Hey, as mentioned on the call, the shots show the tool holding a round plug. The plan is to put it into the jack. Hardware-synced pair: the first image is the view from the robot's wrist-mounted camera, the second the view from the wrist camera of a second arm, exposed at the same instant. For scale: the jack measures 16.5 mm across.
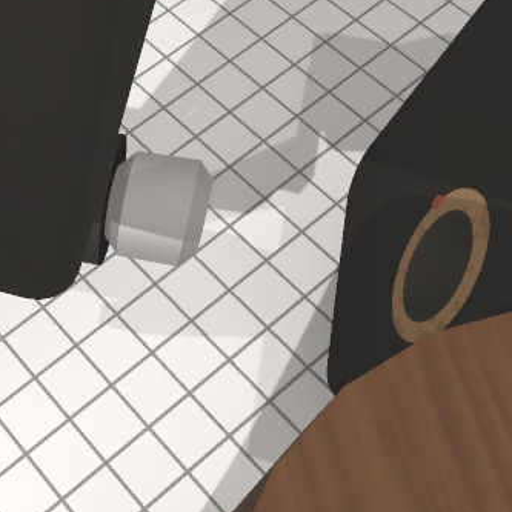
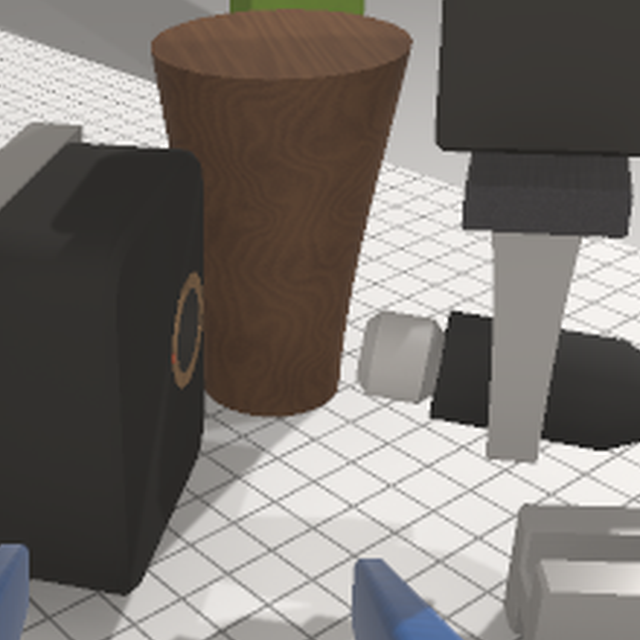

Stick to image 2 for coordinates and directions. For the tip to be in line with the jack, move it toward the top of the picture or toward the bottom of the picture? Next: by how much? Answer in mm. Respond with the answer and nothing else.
0 mm
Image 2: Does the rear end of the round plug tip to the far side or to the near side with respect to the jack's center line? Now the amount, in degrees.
3 degrees to the far side
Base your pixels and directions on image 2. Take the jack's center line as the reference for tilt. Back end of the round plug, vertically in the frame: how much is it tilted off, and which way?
4°, down
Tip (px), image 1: (204, 217)
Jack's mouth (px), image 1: (434, 266)
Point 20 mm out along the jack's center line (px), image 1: (292, 236)
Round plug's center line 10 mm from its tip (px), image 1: (138, 206)
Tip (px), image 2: (361, 350)
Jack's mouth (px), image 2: (188, 330)
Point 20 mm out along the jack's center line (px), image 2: (291, 342)
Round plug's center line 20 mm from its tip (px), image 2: (473, 370)
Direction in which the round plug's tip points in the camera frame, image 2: [-0.95, -0.19, 0.26]
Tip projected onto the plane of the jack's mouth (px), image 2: (188, 330)
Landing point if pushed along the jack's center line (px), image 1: (434, 266)
